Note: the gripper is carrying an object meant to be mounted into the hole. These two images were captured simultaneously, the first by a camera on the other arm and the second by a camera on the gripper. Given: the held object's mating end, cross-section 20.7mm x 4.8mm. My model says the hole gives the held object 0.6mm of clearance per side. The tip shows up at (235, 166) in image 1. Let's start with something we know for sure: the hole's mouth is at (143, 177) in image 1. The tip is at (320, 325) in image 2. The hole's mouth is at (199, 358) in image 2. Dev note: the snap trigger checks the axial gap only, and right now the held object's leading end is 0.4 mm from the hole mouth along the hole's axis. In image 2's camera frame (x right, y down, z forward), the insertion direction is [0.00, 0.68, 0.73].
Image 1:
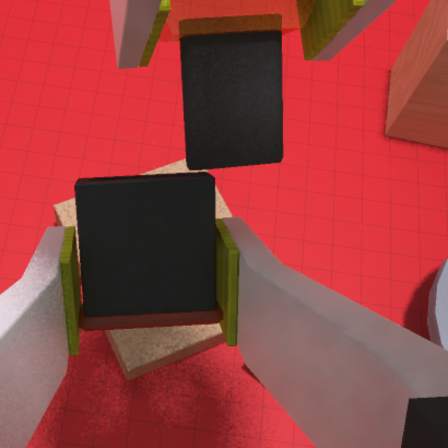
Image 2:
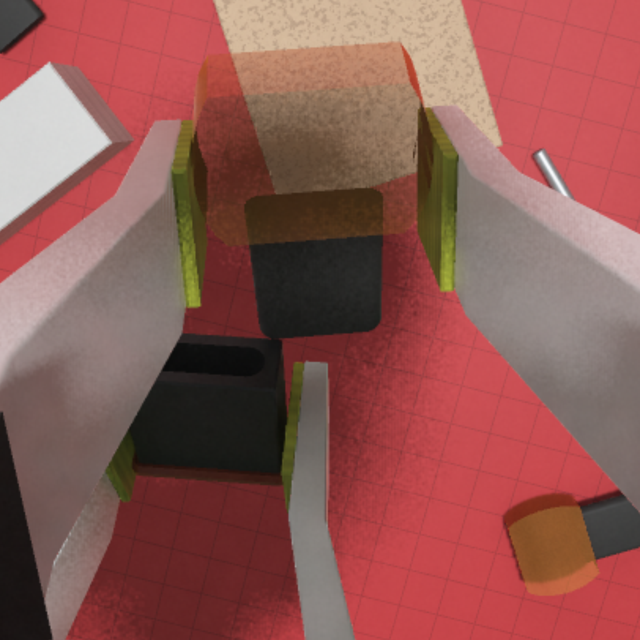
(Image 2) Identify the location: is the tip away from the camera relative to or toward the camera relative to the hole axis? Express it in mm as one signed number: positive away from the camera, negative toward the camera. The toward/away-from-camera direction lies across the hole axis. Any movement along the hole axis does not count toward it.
+4.1
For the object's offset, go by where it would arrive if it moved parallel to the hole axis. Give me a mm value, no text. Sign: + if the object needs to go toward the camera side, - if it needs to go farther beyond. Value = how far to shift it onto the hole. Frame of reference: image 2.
4.1
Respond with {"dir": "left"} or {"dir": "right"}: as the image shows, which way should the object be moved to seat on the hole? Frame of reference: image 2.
{"dir": "left"}
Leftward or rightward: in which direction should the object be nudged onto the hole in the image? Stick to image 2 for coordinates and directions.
Leftward
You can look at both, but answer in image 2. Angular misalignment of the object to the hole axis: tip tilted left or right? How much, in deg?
1 deg right
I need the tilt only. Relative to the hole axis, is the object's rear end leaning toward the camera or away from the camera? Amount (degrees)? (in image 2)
2 deg away
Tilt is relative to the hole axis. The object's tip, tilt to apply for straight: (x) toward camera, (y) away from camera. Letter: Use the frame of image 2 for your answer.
y
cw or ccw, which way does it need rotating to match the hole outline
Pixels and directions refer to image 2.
cw
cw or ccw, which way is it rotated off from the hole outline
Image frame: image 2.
ccw
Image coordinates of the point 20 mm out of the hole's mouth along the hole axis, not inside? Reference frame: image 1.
(138, 66)
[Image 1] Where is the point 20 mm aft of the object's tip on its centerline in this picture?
(231, 62)
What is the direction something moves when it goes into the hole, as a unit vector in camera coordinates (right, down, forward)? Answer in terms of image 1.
[0.05, 0.95, 0.30]
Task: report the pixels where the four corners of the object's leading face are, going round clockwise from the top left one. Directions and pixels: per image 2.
(263, 319), (375, 310), (378, 330), (264, 340)
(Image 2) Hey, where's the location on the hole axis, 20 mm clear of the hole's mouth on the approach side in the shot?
(185, 278)
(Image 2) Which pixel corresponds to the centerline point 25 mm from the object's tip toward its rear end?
(314, 217)
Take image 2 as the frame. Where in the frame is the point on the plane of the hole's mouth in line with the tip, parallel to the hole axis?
(320, 326)
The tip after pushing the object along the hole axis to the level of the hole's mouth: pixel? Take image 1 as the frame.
(235, 168)
